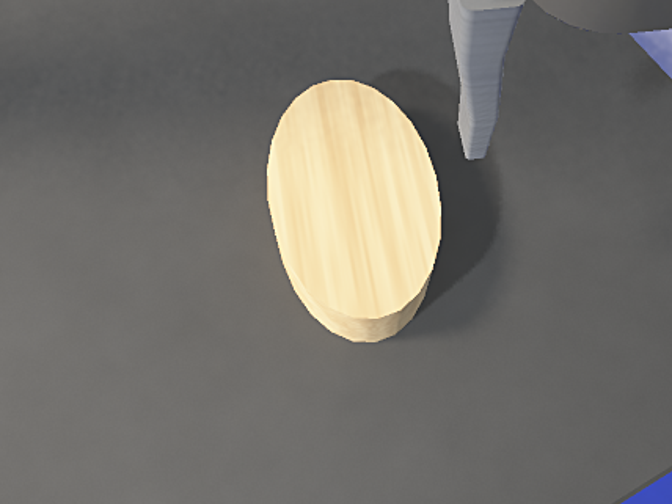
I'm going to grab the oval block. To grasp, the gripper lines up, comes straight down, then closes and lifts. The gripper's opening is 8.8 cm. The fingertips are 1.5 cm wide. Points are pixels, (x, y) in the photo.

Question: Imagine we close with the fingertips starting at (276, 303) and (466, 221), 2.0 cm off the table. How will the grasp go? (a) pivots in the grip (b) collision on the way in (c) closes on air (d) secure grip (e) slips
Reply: d
